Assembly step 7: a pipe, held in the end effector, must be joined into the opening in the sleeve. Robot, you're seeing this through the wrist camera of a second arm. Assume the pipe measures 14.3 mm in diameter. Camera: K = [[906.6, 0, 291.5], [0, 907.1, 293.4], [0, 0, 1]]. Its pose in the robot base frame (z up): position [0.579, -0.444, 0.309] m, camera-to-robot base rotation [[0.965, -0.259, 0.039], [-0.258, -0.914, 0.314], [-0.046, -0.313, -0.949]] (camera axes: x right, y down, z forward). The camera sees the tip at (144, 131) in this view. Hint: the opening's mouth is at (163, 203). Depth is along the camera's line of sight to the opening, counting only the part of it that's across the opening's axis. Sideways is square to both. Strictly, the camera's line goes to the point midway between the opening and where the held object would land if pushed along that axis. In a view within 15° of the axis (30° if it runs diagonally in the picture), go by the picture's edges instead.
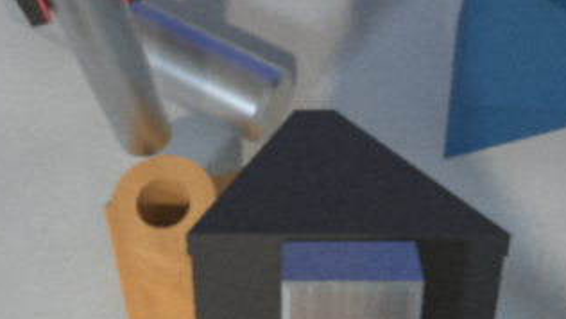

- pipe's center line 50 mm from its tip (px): (94, 17)
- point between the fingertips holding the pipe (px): (84, 2)
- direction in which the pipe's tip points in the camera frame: [0.04, 0.28, 0.96]
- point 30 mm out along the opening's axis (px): (140, 151)
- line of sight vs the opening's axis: 26.2 degrees
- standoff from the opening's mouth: 18.1 mm
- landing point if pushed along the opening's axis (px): (157, 163)
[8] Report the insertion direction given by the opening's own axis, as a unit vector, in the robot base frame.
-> [0.00, 0.00, -1.00]
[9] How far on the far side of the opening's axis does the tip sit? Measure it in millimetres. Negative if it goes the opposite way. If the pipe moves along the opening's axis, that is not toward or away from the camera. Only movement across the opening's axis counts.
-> 11.7
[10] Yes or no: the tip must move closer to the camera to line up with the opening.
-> yes
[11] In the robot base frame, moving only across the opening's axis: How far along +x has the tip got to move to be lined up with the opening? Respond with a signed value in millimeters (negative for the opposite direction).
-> -1.0
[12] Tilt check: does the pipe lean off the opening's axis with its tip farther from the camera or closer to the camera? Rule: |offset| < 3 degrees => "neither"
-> neither
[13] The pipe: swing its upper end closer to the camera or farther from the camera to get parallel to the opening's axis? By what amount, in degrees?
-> farther, 1.7 degrees
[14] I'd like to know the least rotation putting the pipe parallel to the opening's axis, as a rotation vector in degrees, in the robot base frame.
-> [-2, 0, 0]
